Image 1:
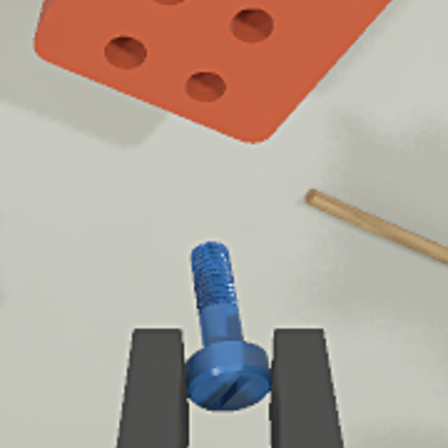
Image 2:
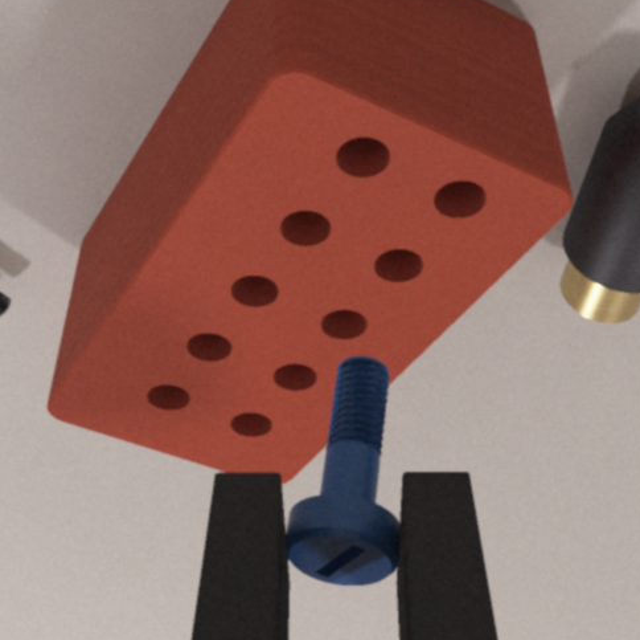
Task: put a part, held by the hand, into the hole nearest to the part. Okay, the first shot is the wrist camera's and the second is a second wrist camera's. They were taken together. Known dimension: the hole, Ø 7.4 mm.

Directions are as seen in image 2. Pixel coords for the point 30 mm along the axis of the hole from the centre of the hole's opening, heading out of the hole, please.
(369,330)
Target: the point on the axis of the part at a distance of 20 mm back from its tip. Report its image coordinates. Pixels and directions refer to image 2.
(343,533)
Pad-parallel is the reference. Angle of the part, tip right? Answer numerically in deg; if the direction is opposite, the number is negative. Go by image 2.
7
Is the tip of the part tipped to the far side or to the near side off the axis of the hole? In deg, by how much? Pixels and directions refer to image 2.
near side, 1 deg
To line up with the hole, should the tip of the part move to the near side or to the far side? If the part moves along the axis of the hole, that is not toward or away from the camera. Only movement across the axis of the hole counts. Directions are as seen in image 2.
far side
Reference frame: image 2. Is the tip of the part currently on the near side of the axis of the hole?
yes
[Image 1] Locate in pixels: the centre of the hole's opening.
(205,87)
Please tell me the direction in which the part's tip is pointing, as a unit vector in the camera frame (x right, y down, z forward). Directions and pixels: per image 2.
[0.14, -0.71, 0.69]
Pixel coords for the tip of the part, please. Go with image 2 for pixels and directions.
(363,370)
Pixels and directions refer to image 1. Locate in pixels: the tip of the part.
(209,253)
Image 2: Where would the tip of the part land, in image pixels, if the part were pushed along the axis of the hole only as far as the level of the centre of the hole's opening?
(356,153)
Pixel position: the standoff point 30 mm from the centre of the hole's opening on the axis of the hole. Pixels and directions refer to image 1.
(203,216)
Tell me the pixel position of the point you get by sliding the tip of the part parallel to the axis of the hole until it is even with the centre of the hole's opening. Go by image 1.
(210,90)
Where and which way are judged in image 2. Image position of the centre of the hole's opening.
(363,157)
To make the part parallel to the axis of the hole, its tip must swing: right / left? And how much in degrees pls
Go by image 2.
left, 7 deg
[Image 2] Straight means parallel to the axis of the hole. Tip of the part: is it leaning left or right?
Right.
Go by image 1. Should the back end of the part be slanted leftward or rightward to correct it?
It should be slanted leftward.
